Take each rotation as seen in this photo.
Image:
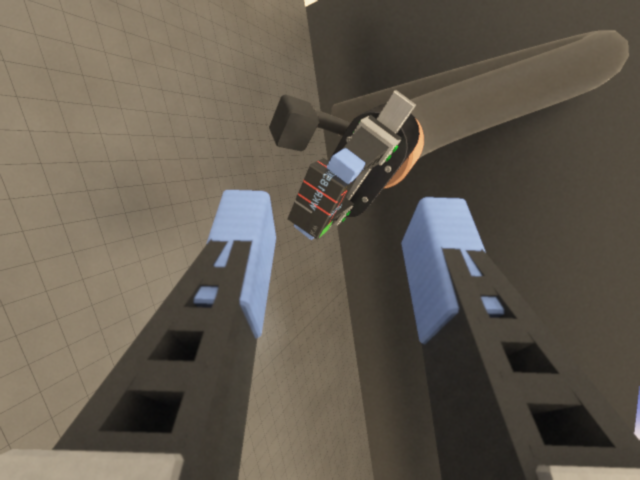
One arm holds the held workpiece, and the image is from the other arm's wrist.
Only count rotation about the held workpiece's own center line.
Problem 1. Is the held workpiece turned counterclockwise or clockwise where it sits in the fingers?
Counterclockwise

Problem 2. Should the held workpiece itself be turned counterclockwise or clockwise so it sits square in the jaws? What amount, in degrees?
Clockwise, 5.8°
